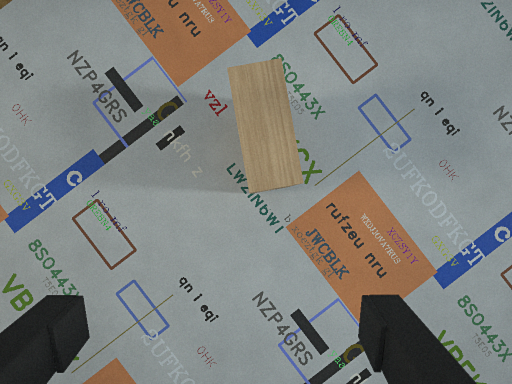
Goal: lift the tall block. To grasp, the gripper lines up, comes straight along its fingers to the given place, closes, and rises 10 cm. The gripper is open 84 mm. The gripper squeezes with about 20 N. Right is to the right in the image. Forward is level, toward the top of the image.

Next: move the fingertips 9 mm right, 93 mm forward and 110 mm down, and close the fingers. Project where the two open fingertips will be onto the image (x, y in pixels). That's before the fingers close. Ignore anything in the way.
(190, 111) and (316, 111)

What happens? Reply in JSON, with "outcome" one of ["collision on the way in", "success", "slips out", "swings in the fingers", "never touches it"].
{"outcome": "success"}

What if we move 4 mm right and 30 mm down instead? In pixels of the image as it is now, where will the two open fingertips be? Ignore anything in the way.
(137, 287) and (344, 287)

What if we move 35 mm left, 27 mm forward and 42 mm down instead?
(58, 219) and (248, 219)

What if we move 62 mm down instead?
(153, 268) and (318, 268)

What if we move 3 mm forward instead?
(87, 307) and (359, 306)
